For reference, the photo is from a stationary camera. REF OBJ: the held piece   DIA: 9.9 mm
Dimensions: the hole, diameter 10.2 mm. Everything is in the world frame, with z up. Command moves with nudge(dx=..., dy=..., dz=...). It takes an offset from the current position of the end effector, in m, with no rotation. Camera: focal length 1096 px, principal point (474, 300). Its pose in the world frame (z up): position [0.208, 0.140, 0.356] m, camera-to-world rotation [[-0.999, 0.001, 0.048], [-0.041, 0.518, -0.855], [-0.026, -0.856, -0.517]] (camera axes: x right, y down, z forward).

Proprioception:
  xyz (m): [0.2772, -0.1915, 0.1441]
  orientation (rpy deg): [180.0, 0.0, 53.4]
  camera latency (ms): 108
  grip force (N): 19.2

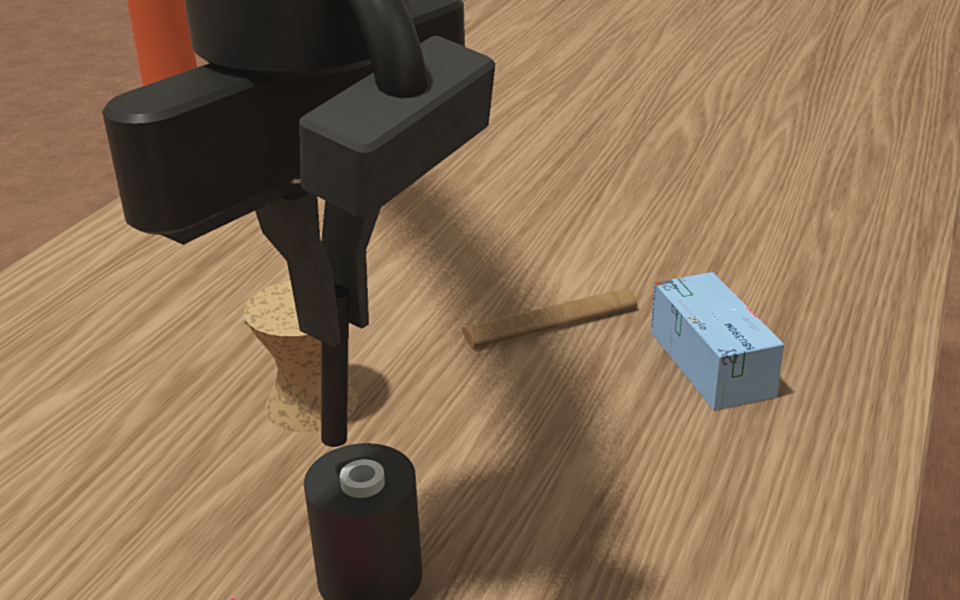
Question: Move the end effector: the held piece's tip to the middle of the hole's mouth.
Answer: nudge(dx=-0.0108, dy=0.0072, dz=-0.0109)
